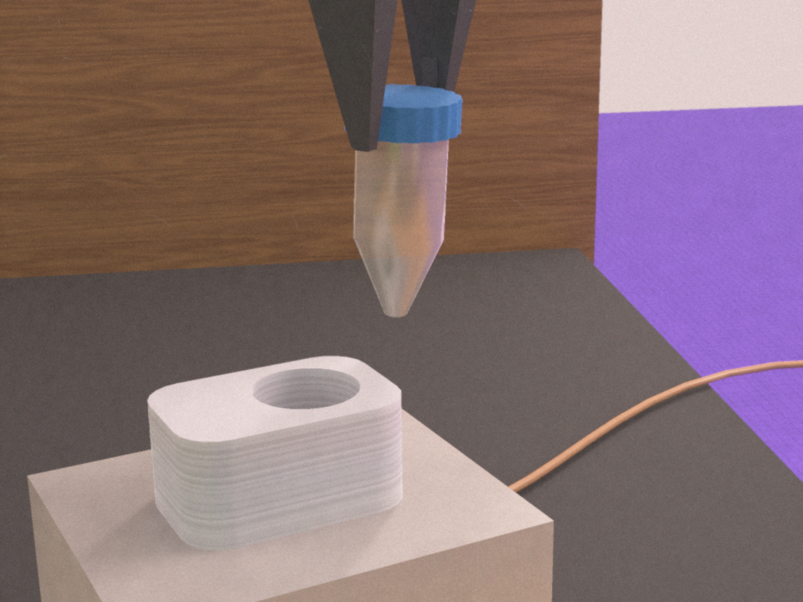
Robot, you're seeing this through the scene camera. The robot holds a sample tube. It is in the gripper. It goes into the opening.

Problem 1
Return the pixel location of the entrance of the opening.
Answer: (305, 387)
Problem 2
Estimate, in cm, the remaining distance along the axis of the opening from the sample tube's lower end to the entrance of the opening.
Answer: 0.8 cm
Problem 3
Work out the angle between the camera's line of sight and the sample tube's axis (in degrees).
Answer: 69°
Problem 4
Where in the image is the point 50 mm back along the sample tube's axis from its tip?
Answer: (402, 139)
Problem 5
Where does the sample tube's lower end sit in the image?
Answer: (395, 313)
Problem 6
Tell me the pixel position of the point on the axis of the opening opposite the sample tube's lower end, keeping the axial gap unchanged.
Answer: (304, 357)
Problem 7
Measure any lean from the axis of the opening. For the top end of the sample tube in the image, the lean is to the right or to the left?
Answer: right
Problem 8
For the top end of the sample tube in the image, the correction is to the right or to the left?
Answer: left
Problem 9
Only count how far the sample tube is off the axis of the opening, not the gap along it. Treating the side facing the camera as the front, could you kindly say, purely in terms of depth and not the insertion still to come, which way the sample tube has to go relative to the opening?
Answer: Toward the front
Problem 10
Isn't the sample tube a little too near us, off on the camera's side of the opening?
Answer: No
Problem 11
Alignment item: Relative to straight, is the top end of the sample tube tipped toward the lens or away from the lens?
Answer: The top end is tipped 2° toward the lens.
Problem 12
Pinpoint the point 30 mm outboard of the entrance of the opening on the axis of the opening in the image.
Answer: (301, 277)
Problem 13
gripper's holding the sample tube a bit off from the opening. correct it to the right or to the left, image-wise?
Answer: to the left
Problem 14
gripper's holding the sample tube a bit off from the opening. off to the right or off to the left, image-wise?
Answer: to the right
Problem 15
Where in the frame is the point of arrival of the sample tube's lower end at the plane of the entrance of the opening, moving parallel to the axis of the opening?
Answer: (396, 341)
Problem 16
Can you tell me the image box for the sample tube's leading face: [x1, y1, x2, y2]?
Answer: [384, 309, 406, 317]
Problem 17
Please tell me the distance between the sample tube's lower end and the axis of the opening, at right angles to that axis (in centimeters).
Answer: 4.2 cm
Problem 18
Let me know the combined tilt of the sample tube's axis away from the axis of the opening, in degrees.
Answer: 3°
